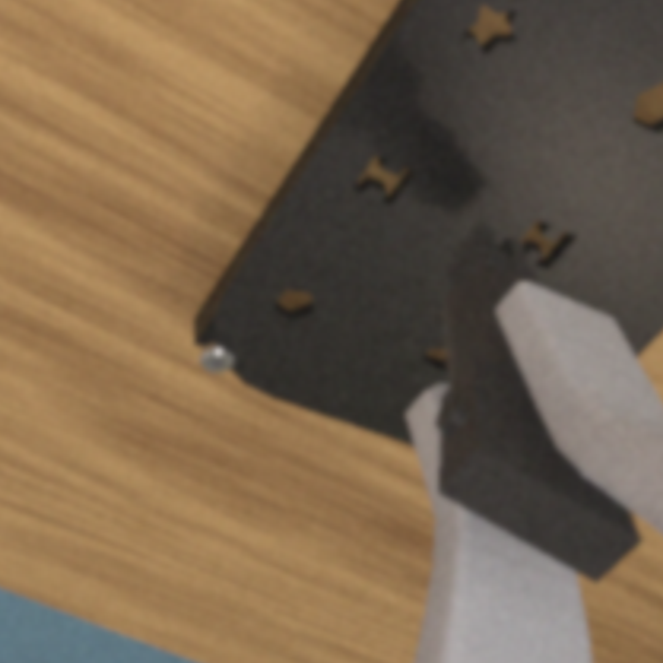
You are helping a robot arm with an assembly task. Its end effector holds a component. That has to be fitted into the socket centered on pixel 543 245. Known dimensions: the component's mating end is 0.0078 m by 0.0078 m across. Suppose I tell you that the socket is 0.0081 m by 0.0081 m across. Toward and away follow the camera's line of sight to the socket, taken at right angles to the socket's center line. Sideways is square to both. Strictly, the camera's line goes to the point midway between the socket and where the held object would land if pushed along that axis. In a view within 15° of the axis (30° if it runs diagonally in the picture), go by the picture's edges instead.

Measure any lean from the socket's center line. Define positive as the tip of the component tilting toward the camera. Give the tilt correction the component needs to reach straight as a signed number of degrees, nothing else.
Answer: 15
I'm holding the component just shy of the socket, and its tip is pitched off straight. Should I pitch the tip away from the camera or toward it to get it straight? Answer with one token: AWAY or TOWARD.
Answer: TOWARD
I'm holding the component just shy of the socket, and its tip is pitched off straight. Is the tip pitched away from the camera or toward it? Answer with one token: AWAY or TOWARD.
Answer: AWAY
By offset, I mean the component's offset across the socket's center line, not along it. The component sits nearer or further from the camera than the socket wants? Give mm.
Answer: Nearer, 10.2 mm.
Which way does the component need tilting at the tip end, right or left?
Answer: Left
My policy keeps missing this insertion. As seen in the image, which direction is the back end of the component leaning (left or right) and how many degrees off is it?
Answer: Left, 4 degrees
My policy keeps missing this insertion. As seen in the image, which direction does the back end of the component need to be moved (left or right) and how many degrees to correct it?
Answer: Right, 4 degrees
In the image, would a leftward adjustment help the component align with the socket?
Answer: No
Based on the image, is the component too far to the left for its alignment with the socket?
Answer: Yes
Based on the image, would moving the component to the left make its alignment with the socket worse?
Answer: Yes
